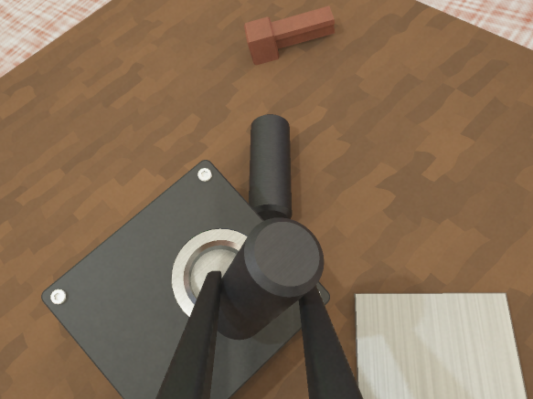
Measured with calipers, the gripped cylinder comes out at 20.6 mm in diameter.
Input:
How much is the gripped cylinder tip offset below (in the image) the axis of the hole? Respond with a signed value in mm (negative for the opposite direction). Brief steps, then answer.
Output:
Tip at (236, 310), hole at (220, 277)
Gap along the axis ≈ 12.2 mm
Pushed straight in, it lands at (235, 309)
Its miss has a component of 32.2 px toward the bottom of the picture
Scale that way ≈ 2.75 px/mm
Offset = 32.2 / 2.75 = 11.7 mm
=> 11.7
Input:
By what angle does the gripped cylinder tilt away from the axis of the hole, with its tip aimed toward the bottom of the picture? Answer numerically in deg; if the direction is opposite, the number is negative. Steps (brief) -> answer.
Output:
Tip at (236, 310)
50 mm back along its center line: (278, 262)
If it were straight, that would be at (246, 317)
The difference has a component of 54.3 px toward the top of the picture
At about 4.1 px/mm, that's 54.3 / 4.1 = 13.2 mm
Its back end leans asin(13.2 / 50) = 15° that way, so its tip points toward the bottom of the picture
=> 15
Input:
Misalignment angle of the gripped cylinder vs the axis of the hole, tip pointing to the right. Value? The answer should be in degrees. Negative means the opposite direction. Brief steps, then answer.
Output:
Tip at (236, 310)
50 mm back along its center line: (278, 262)
If it were straight, that would be at (246, 317)
The difference has a component of 33.1 px to the right
At about 4.0 px/mm, that's 33.1 / 4.0 = 8.3 mm
Its back end leans asin(8.3 / 50) = 10° that way, so its tip points to the left
=> -10
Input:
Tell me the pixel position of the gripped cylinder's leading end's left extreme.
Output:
(213, 309)
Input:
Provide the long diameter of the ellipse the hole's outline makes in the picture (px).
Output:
66 px
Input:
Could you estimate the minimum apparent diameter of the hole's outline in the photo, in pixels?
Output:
64 px
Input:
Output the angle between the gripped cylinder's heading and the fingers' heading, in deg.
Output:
54°
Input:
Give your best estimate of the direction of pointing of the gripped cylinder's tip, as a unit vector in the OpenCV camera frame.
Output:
[-0.25, 0.46, 0.85]
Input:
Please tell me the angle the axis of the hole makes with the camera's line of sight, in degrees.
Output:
2°
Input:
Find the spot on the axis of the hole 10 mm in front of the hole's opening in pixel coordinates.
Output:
(221, 276)
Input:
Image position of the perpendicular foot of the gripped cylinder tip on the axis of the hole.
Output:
(221, 275)
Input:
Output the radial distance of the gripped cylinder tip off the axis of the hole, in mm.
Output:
12.9 mm
